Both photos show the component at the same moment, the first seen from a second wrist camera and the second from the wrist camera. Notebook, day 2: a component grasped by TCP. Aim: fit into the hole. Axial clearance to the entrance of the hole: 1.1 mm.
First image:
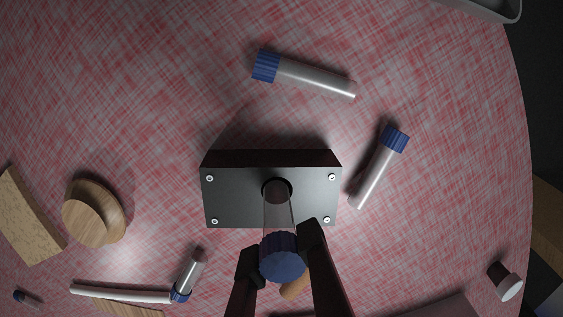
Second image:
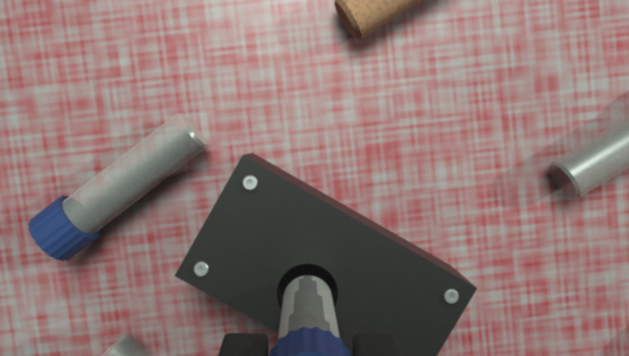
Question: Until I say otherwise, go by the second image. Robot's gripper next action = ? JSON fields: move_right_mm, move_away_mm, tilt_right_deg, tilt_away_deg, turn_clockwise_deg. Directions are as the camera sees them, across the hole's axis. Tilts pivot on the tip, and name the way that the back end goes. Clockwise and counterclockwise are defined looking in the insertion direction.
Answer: {"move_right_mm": 0.0, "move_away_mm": -0.9, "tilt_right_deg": 0, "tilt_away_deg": 0, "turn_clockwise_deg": 0}
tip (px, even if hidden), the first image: [275, 190]
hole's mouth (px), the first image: [276, 191]
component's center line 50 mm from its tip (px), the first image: [281, 256]
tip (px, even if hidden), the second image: [307, 298]
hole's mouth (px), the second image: [307, 293]
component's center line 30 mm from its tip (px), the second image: [308, 340]
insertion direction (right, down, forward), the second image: [-0.02, -0.07, 1.00]
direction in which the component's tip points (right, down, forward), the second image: [-0.02, -0.07, 1.00]
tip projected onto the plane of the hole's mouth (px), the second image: [307, 297]
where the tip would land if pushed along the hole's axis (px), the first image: [275, 189]
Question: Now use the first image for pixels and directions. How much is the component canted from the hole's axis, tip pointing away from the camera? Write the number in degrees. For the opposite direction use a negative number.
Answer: 0
